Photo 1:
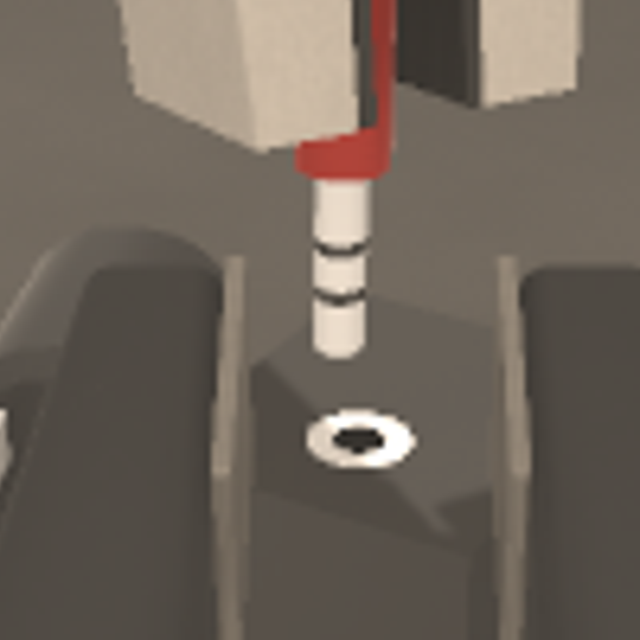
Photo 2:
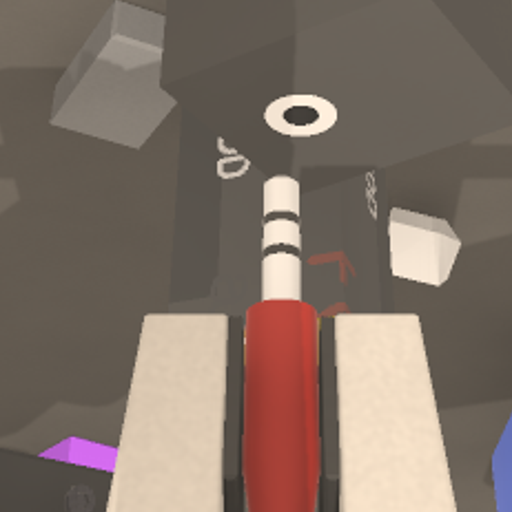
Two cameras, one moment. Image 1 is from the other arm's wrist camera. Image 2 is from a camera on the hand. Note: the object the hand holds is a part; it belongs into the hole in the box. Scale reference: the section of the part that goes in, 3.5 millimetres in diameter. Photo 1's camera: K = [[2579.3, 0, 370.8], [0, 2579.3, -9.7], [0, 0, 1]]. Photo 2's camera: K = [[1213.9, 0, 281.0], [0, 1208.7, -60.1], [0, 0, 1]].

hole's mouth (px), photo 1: x=359, y=440
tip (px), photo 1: x=338, y=349
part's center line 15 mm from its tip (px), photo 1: x=342, y=148
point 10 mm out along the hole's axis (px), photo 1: x=362, y=312
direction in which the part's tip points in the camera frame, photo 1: [-0.02, 0.94, 0.35]
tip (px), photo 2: x=281, y=181
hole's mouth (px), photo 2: x=300, y=115
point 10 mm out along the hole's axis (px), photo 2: x=302, y=200
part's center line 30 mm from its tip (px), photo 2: x=281, y=498
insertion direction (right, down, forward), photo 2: [0.00, -0.73, 0.68]
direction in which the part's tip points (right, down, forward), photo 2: [0.00, -0.73, 0.68]
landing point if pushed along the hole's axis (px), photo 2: x=281, y=117
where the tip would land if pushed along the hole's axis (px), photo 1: x=336, y=448
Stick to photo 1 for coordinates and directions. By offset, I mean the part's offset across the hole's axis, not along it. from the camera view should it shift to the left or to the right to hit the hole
to the right
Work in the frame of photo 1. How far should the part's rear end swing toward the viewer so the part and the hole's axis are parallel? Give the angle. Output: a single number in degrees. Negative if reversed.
0
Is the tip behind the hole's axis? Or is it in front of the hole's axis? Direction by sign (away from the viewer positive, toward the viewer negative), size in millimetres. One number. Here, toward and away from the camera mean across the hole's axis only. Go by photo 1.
-1.2
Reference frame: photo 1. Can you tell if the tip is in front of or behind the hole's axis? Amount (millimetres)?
in front, 1.2 mm
